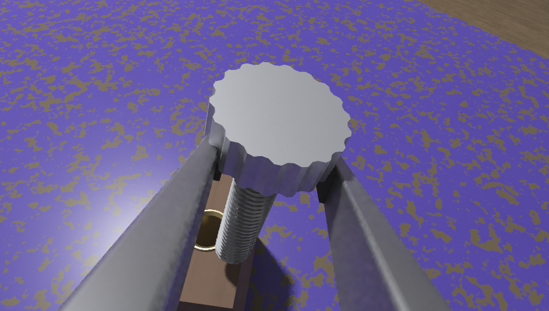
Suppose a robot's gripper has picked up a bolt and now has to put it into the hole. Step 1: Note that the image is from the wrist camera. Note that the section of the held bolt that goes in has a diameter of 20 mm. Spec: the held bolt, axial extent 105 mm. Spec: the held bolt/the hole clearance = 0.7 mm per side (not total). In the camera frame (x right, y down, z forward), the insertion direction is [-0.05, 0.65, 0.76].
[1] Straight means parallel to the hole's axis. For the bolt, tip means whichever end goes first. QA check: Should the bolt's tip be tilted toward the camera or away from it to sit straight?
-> The tip should be tilted 4° toward the camera.
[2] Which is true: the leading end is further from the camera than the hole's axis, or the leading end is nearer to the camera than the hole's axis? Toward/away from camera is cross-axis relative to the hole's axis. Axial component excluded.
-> nearer
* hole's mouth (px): (207, 228)
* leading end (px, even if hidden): (233, 247)
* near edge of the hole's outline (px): (209, 244)
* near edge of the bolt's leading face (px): (235, 263)
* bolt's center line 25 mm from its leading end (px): (241, 225)
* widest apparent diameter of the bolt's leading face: 33 px
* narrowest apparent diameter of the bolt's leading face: 30 px
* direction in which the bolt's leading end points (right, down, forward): [-0.24, 0.61, 0.76]
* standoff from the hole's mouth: 10 mm
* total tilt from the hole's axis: 11°
